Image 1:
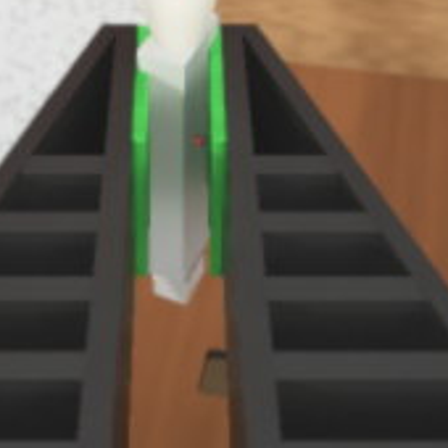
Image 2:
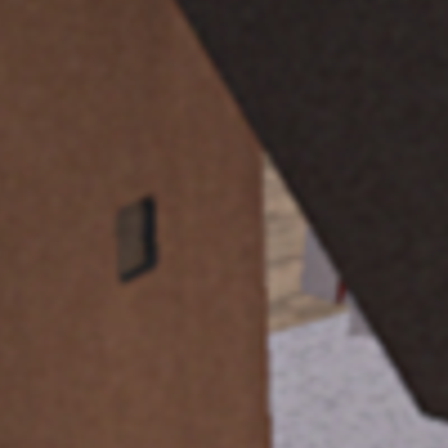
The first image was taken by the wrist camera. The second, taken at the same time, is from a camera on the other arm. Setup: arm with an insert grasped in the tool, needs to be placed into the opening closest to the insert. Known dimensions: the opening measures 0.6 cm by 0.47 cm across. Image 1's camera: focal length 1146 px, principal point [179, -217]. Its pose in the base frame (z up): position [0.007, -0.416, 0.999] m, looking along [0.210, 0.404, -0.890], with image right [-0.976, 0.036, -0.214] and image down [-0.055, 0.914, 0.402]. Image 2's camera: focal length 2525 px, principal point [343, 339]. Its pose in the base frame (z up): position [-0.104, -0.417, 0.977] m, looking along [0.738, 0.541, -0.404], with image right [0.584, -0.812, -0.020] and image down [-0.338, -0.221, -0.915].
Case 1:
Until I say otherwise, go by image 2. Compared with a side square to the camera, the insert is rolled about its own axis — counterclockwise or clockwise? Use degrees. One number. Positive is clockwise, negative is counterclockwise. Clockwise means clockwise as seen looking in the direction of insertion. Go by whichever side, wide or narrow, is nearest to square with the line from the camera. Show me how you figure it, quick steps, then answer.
Across its tip, its midline runs from [314, 290] to [322, 219]
Square to the camera, that would run from [308, 290] to [328, 219]
So it's rolled about 16° counterclockwise
Answer: -16

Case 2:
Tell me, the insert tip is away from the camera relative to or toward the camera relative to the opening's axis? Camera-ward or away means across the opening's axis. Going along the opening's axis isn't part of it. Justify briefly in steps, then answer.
Image 2: tip at [318, 255], opening at [136, 239]
Image 1: tip at [179, 281], opening at [222, 373]
Let g be the gap along the axis, d the offset away from image 2's camera, and s the offset downward in image 2
s ≈ -2.2 mm
In image 2 it looks 12.8 mm out along the axis: 0.79 g + 0.61 d = 12.8
In image 1 it looks -4.4 mm across the axis (right is positive): -0.78 d + 0.63 s = -4.4
Solving: g = 13.2 mm, d = 3.9 mm
Answer: Away

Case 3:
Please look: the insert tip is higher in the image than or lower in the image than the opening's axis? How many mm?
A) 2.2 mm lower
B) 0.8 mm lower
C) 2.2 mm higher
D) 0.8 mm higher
C

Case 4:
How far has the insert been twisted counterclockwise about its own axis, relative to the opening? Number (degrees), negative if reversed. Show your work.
Across its tip, its midline runs from [314, 290] to [322, 219]
Matched to the opening, that would run from [319, 289] to [317, 220]
So it's rolled about 11° clockwise
Answer: -11

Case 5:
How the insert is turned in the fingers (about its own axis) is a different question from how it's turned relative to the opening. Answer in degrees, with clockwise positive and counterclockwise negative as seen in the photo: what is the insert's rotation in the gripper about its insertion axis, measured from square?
+24°

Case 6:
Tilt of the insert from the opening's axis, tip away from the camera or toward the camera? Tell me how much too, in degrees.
2° away
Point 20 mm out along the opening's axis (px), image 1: [218, 239]
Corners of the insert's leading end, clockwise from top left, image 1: [172, 258], [205, 269], [186, 306], [152, 293]
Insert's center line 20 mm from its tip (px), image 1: [179, 137]
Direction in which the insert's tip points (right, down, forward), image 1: [0.00, 0.91, 0.41]
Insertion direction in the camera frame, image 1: [0.04, 0.91, 0.40]
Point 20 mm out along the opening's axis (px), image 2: [359, 297]
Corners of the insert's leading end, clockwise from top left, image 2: [305, 222], [339, 216], [331, 287], [297, 294]
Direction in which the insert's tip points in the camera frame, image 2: [-0.79, -0.23, 0.57]
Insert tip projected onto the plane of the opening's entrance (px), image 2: [175, 219]
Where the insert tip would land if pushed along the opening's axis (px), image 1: [183, 367]

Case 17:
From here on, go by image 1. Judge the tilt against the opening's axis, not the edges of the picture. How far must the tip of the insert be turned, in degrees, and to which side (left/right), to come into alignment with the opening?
2 degrees, right

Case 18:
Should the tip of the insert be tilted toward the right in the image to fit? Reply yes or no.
yes
